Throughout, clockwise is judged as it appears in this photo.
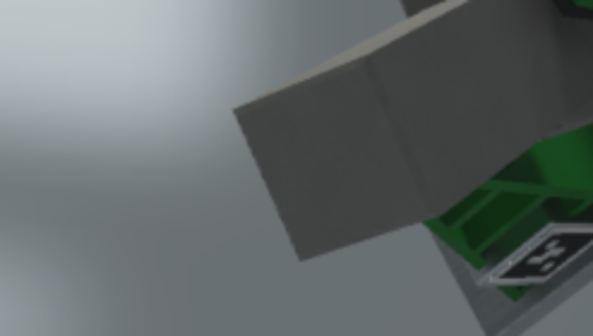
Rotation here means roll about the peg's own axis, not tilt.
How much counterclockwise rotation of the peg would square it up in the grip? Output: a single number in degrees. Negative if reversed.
19
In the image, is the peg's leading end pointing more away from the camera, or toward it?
toward
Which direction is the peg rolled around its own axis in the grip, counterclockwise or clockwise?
clockwise
